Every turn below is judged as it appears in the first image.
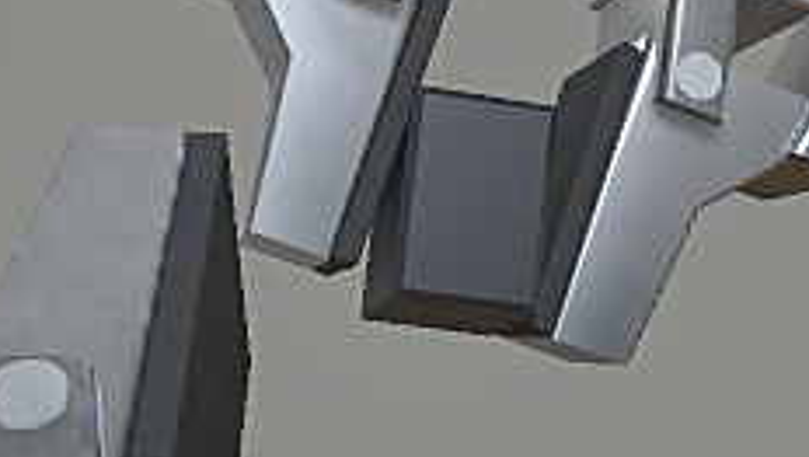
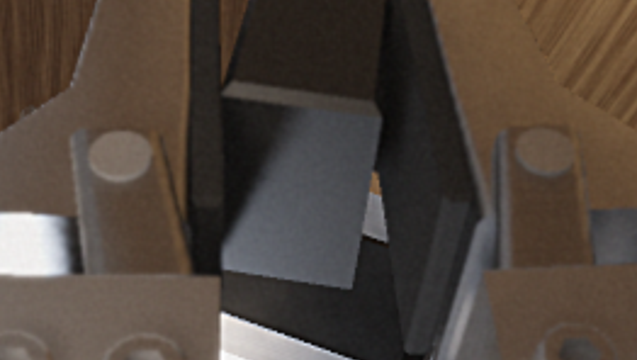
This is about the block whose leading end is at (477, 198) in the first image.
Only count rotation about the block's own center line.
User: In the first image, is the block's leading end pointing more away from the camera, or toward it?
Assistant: Toward
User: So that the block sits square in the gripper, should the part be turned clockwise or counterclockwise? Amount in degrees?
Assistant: Clockwise, 12°
